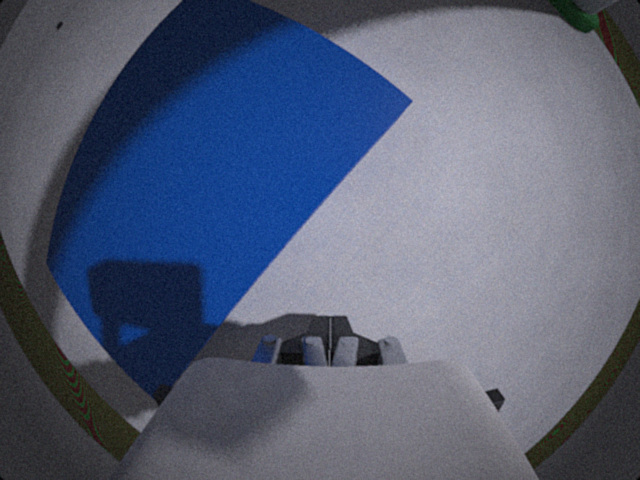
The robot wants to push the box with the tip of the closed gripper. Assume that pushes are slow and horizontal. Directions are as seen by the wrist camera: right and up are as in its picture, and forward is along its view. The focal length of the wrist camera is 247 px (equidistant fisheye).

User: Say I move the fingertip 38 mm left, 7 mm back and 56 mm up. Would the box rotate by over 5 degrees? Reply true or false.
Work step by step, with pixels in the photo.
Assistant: The push goes from (330, 327) to (238, 197).
In the photo, it goes mostly up.
The center of mass is at (153, 200).
The push's line passes right of the center of mass.
Pushing up, right of the center of mass, turns it counterclockwise.
Answer: true
